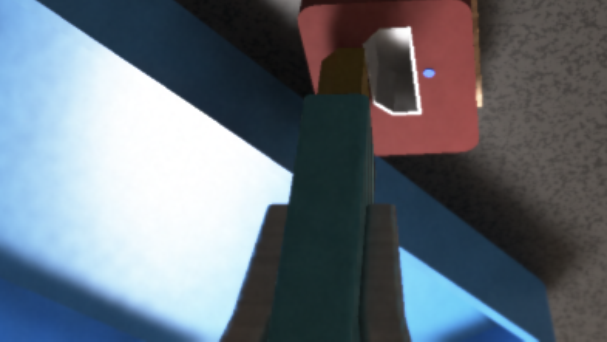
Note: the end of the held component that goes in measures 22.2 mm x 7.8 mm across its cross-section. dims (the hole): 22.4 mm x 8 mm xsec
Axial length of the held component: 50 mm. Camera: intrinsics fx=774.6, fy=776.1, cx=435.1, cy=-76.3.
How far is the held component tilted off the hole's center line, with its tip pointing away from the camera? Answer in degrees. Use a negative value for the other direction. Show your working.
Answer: Tip at (347, 87)
30 mm back along its center line: (330, 248)
If it were straight, that would be at (329, 243)
The difference has a component of 4.4 px away from the camera
At about 3.57 px/mm, that's 4.4 / 3.57 = 1.2 mm
Its rear end leans asin(1.2 / 30) = 2° that way, so its tip points towards the camera
So: -2

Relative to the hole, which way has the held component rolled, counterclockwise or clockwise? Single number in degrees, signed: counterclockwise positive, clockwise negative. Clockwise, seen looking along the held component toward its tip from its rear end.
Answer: -4

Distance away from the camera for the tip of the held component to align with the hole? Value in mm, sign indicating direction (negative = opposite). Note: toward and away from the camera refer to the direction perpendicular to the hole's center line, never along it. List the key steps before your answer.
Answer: Tip at (347, 87), hole at (391, 73)
Gap along the axis ≈ 2.9 mm
Pushed straight in, it lands at (348, 75)
Its miss has a component of 5.5 px away from the camera
Scale that way ≈ 3.67 px/mm
Offset = 5.5 / 3.67 = 1.5 mm
So: -1.5
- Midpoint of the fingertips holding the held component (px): (333, 224)
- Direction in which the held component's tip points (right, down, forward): [0.00, -0.64, 0.77]
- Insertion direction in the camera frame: [0.00, -0.61, 0.79]
